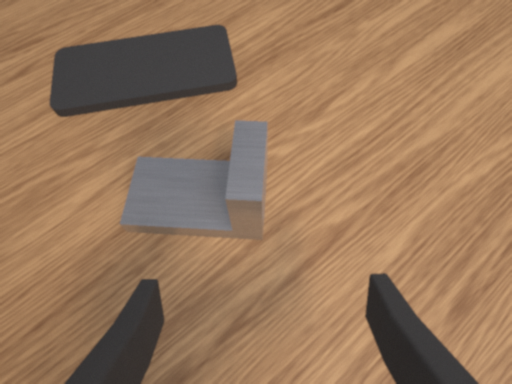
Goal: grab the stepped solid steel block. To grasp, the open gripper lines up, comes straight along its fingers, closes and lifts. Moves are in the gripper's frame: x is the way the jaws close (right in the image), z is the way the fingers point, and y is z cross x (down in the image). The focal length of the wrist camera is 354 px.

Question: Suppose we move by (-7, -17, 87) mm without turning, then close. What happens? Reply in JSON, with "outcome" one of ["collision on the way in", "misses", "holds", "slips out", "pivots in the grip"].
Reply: {"outcome": "holds"}

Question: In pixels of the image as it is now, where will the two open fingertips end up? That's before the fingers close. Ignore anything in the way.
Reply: (182, 177) and (313, 174)

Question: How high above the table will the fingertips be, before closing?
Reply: 46 mm

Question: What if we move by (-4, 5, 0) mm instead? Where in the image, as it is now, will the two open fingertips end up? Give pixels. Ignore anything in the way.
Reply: (153, 312) and (356, 308)

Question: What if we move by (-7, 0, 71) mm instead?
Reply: (179, 217) and (316, 213)

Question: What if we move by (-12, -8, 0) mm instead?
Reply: (125, 283) and (335, 278)

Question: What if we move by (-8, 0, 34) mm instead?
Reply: (161, 253) and (327, 249)

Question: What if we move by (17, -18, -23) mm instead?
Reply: (191, 304) and (454, 298)

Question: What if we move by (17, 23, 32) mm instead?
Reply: (219, 296) and (378, 292)

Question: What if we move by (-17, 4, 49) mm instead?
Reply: (153, 243) and (305, 240)
